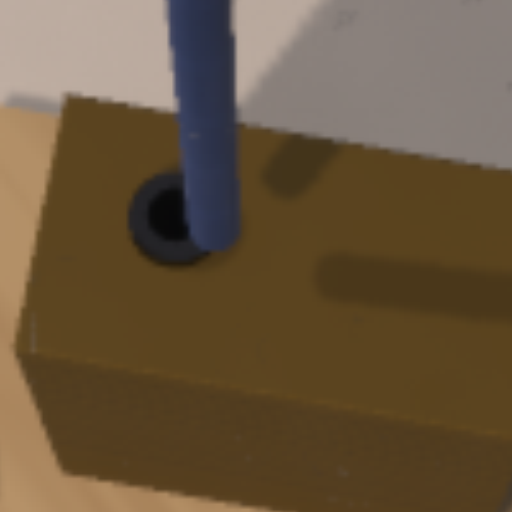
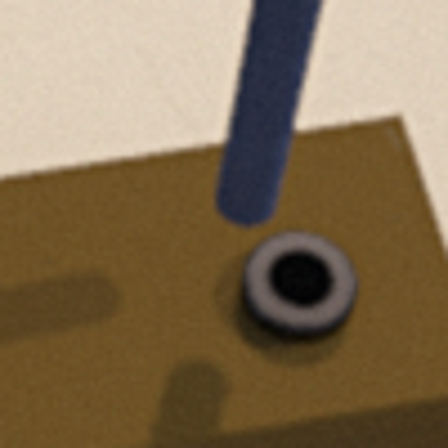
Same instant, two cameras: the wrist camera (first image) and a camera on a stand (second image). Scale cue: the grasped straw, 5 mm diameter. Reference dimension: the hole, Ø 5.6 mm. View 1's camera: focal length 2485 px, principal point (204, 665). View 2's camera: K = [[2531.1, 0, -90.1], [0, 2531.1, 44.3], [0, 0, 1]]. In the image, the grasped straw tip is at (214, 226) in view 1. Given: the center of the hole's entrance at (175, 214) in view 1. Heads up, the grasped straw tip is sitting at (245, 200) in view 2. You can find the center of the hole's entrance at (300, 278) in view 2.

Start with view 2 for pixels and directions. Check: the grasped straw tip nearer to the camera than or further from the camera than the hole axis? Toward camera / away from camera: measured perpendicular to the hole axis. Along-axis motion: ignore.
further
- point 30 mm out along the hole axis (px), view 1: (162, 107)
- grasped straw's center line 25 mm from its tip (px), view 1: (208, 136)
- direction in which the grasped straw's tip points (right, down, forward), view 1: [0.03, 0.13, 0.99]
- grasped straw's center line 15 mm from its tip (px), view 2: (266, 98)
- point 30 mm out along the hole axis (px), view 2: (352, 78)
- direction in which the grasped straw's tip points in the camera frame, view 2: [0.00, 0.56, 0.83]
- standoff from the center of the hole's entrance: 8.8 mm
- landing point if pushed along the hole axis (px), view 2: (234, 253)
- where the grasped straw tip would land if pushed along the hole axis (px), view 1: (216, 253)
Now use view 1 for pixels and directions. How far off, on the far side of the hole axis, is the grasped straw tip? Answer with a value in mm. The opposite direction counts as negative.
-4.4
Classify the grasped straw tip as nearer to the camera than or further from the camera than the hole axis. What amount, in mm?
4.4 mm nearer
